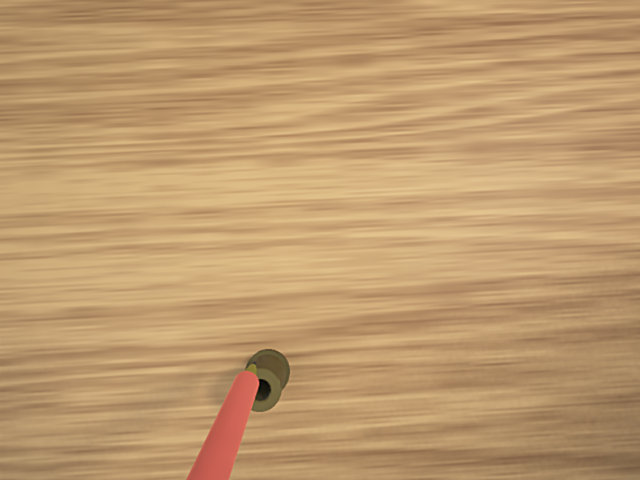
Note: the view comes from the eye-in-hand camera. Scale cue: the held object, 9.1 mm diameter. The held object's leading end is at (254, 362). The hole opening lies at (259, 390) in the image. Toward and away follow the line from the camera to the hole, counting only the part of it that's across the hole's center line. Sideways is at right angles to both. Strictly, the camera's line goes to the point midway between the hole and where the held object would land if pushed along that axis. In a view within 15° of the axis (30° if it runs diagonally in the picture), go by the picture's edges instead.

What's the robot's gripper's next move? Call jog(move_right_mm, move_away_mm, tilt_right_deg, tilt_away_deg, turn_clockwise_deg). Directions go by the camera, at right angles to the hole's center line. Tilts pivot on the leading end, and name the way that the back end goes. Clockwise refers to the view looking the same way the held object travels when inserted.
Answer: jog(7.4, 12.2, -3, -6, 0)
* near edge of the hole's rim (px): (264, 380)
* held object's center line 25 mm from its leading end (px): (244, 388)
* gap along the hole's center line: 9.1 mm
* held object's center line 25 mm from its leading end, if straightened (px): (244, 379)
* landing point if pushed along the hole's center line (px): (257, 357)
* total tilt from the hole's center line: 7°
